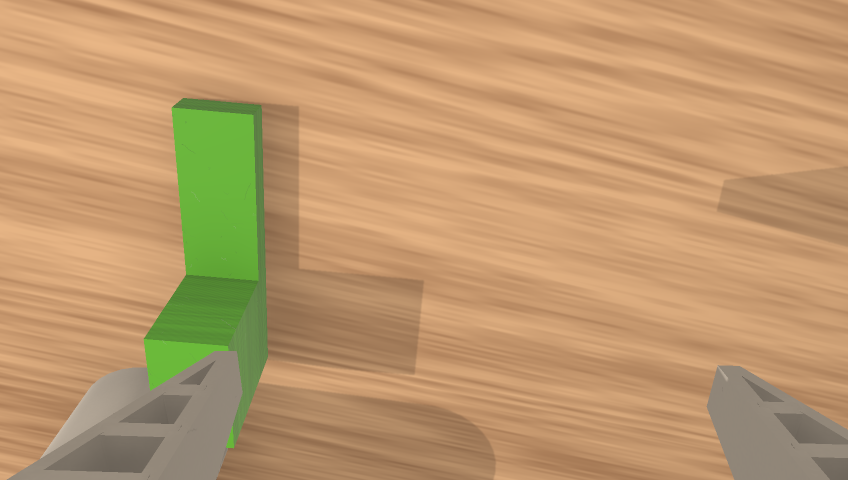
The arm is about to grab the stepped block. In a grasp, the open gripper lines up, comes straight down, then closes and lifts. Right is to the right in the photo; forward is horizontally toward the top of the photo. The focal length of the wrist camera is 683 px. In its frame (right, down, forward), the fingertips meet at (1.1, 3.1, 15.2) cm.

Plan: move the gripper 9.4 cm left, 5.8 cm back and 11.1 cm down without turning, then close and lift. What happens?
It's held firmly, and lifts cleanly.
